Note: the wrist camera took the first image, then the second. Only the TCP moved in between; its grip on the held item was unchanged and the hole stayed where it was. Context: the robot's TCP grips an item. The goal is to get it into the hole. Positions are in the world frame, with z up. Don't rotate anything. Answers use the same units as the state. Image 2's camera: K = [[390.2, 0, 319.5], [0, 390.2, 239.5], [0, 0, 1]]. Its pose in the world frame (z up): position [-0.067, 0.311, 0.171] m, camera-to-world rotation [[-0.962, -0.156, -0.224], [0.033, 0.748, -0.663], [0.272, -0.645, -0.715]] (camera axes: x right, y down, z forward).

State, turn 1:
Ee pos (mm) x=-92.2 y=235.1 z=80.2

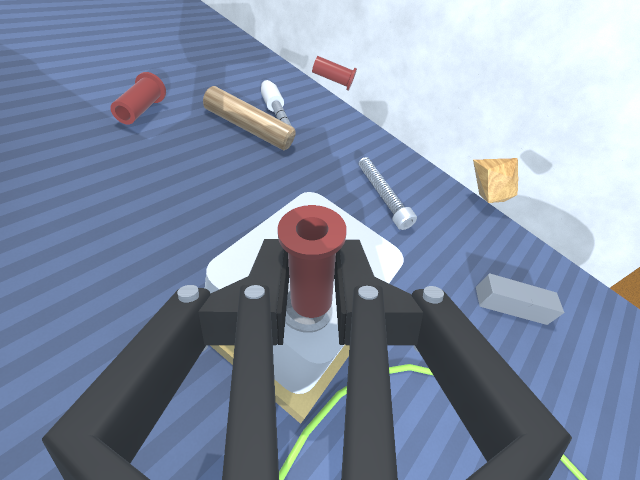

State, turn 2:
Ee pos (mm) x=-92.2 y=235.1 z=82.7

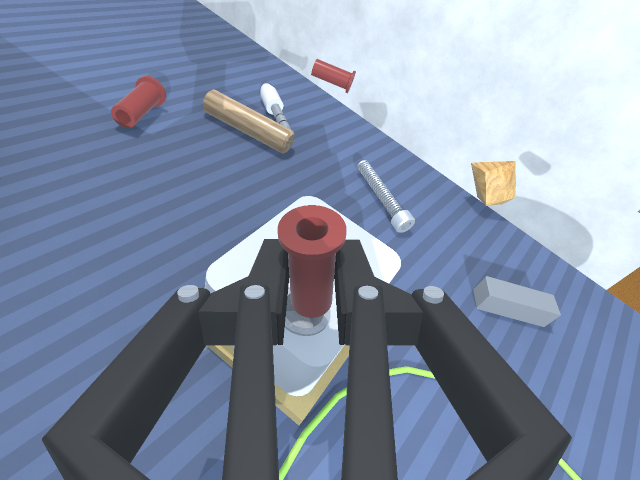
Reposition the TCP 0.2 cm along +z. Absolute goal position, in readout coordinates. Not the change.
x=-92.2 y=235.1 z=84.7
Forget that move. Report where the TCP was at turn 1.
x=-92.2 y=235.1 z=80.2
